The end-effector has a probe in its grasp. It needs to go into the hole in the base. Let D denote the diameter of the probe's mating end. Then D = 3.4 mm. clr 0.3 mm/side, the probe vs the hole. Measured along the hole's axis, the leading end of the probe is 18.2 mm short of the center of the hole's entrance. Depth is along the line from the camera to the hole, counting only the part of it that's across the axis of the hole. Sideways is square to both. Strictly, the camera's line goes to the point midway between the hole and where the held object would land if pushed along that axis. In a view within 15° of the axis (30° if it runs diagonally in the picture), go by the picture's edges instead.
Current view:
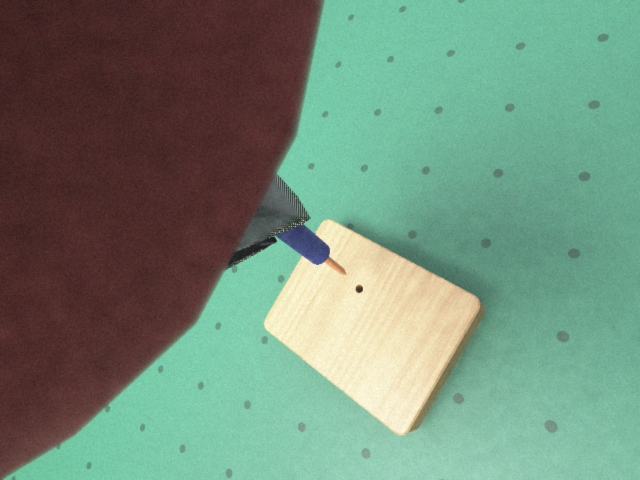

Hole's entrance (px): (359, 288)
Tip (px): (346, 274)
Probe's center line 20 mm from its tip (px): (325, 258)
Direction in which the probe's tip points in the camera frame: [0.48, 0.41, 0.77]
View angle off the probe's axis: 33 deg
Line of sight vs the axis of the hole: 24 deg
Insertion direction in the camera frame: [0.45, 0.28, 0.84]
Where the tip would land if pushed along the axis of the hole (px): (361, 282)
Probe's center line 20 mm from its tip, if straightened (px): (327, 264)
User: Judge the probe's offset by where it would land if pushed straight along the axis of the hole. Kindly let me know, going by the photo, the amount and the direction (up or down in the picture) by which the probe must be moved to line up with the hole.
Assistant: Down, 3.1 mm
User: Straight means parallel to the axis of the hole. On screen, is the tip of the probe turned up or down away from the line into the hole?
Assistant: down
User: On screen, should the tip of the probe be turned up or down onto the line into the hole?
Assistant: up
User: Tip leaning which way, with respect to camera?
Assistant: Toward the camera.
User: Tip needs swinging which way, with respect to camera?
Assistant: Away from the camera.
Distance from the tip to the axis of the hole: 3.1 mm
